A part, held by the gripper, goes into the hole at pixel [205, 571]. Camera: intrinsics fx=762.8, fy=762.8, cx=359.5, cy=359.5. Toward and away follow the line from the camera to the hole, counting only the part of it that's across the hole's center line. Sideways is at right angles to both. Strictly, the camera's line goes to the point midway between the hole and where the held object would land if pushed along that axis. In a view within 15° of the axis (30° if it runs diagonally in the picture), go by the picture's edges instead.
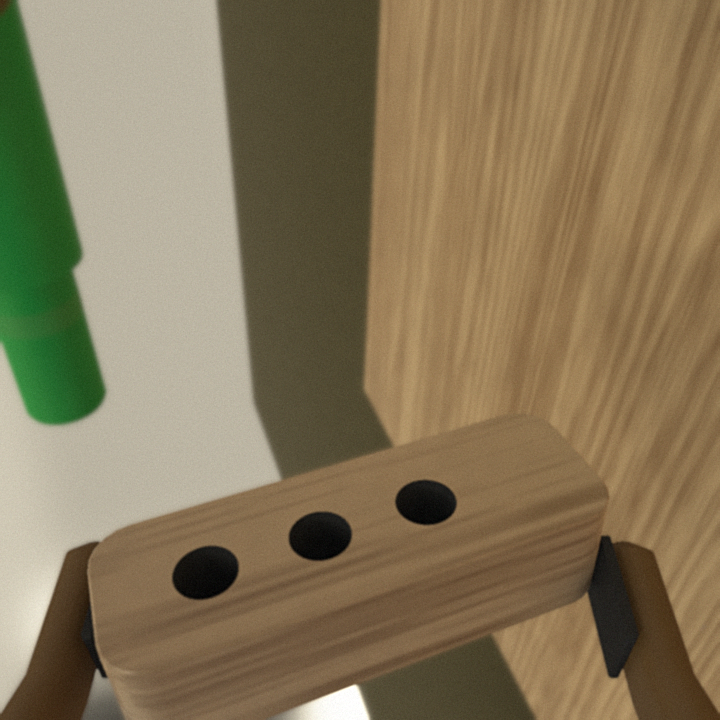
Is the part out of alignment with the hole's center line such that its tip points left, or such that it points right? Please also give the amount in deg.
1° left
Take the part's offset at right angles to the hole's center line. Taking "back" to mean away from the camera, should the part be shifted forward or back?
back
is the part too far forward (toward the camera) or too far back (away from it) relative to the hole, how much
too far forward, 2 mm
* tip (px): (67, 401)
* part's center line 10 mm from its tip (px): (35, 302)
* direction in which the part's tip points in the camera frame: [0.02, 0.80, 0.60]
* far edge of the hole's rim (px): (197, 548)
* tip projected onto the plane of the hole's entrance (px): (138, 609)
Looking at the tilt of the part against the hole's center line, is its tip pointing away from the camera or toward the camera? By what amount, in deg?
1° away
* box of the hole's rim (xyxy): [171, 545, 239, 600]
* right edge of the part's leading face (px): (106, 390)
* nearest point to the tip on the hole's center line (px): (154, 365)
